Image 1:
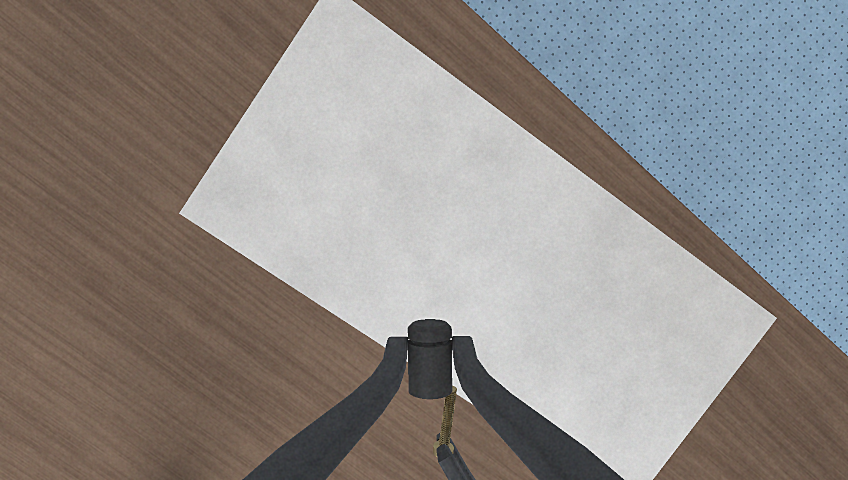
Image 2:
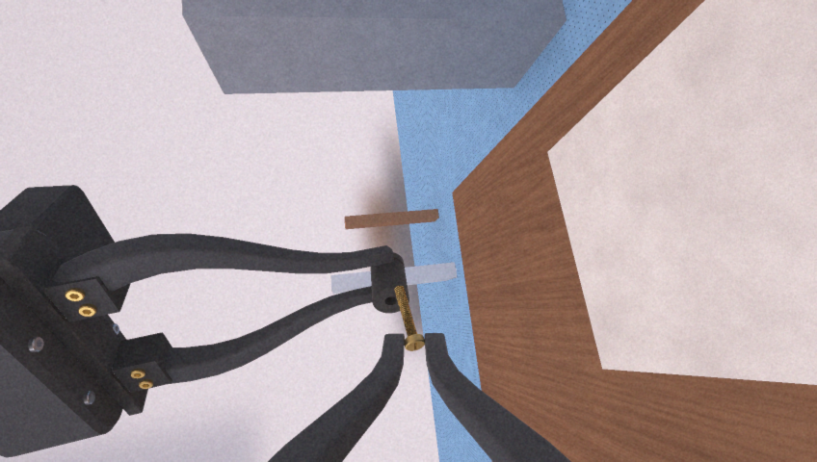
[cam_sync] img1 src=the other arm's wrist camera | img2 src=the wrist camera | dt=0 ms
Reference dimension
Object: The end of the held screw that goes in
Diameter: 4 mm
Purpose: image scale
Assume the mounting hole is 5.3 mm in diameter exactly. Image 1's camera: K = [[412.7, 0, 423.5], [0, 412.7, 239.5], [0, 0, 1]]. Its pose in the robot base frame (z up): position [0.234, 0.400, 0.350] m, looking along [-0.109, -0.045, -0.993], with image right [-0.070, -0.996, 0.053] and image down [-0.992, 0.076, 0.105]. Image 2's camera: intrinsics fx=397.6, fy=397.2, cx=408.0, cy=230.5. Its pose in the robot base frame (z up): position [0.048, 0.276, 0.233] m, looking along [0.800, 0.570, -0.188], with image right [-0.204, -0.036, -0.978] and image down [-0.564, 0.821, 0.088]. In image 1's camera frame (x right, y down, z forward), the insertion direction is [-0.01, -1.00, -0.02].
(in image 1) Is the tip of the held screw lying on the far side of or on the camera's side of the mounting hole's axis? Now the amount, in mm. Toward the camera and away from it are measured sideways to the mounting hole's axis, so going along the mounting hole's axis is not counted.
3.7 mm to the far side

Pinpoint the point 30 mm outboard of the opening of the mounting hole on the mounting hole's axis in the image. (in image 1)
(431, 474)

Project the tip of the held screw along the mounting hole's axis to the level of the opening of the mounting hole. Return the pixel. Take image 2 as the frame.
(398, 287)

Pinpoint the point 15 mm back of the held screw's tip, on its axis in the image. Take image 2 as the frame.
(408, 319)

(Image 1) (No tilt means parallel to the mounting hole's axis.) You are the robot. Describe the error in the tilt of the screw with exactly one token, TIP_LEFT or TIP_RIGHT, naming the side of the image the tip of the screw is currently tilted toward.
TIP_RIGHT

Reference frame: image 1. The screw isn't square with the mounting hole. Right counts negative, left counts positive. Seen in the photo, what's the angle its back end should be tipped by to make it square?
-8°

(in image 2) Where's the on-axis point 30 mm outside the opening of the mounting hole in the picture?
(397, 364)

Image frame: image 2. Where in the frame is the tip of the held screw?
(398, 288)

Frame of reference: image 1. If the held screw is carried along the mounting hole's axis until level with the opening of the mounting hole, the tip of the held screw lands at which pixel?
(451, 386)

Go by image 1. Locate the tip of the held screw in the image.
(451, 387)

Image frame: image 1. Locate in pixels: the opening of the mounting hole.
(430, 390)

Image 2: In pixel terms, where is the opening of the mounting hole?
(391, 301)

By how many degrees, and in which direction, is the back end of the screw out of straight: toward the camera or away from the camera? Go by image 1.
7°, away from the camera

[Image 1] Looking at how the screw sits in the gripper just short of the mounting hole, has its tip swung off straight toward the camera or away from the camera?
Its tip has swung 7° toward the camera.

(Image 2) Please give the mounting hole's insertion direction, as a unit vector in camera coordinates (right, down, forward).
[-0.12, -0.62, 0.78]

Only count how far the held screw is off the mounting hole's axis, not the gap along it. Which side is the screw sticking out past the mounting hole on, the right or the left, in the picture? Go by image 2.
right

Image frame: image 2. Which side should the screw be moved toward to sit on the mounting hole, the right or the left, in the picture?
left
